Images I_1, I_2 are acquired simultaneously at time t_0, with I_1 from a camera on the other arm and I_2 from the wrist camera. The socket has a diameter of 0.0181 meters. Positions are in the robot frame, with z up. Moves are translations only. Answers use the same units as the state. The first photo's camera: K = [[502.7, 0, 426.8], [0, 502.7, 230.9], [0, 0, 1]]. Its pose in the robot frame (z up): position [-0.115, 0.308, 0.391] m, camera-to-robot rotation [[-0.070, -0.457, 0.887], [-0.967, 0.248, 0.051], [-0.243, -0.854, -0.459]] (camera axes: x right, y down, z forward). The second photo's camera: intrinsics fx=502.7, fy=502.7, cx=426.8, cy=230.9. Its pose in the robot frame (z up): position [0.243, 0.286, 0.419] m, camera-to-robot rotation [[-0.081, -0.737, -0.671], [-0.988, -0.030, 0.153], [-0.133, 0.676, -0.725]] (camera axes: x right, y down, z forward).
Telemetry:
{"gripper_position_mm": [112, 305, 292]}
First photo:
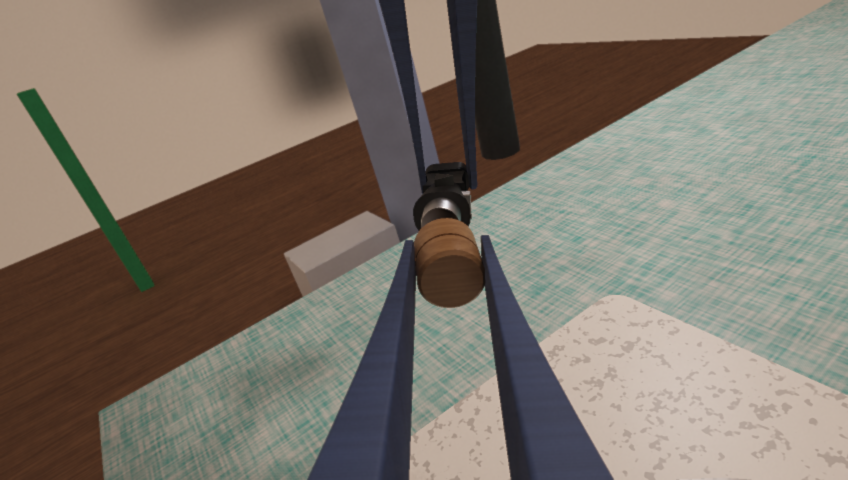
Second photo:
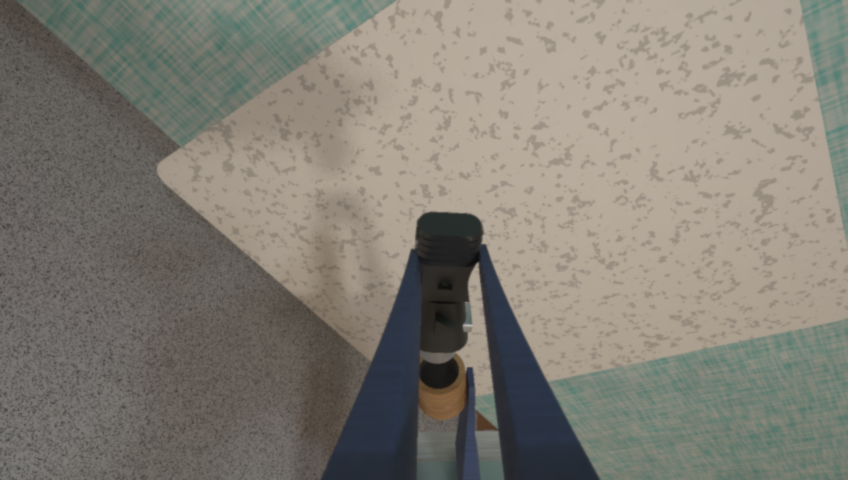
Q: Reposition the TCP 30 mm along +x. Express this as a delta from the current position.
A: [30, 0, 0]
